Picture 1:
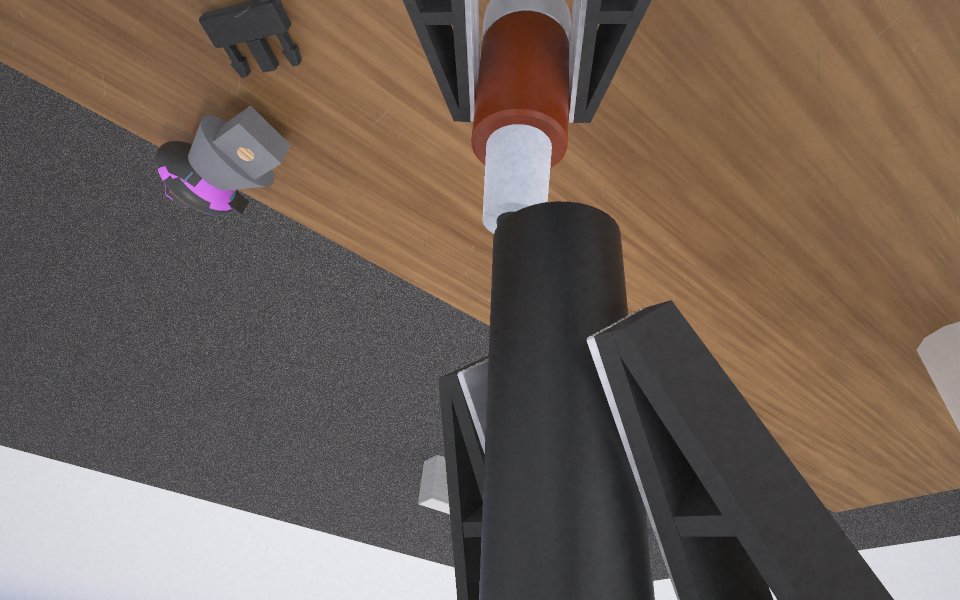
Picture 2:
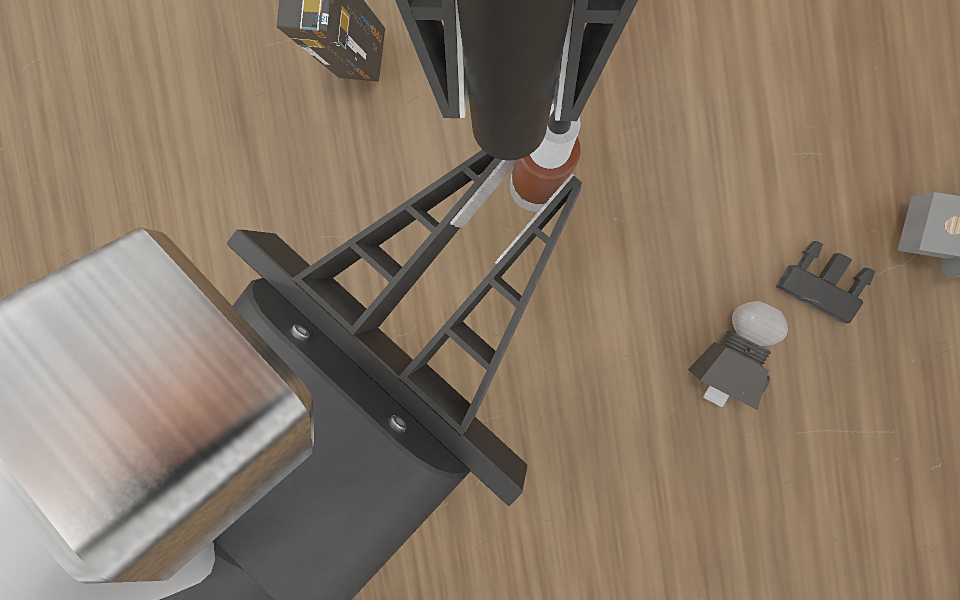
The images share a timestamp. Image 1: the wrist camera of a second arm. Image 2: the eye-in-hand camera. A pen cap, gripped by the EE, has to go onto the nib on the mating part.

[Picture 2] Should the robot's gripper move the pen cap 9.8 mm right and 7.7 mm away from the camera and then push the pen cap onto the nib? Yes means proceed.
No. Tilt the pen cap's back end 3 degrees right, pivoting on its leading end. Then make that move, and slide it straight on.
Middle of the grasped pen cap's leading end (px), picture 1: (555, 238)
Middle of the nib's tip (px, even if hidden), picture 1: (510, 277)
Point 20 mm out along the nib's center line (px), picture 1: (501, 422)
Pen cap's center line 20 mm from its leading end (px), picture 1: (560, 405)
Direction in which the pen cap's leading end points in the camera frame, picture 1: [0.04, -0.89, 0.46]
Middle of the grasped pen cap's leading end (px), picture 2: (509, 124)
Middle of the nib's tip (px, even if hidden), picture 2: (566, 103)
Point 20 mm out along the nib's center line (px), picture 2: (588, 44)
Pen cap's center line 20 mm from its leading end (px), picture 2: (511, 70)
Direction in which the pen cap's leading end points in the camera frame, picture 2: [0.04, 0.11, 0.99]
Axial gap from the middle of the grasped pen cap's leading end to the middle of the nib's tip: 0.5 mm
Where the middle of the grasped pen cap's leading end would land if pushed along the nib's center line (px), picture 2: (509, 126)
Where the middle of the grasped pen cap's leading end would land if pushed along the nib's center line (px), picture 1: (555, 234)

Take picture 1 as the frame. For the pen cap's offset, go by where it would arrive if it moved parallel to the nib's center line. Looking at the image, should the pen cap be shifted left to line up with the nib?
Yes

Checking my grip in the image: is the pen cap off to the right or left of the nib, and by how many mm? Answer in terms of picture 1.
Right, 5.5 mm

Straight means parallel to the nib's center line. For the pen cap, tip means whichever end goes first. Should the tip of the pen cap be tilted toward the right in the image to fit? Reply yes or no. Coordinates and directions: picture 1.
yes

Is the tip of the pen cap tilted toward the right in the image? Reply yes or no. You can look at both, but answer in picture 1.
no
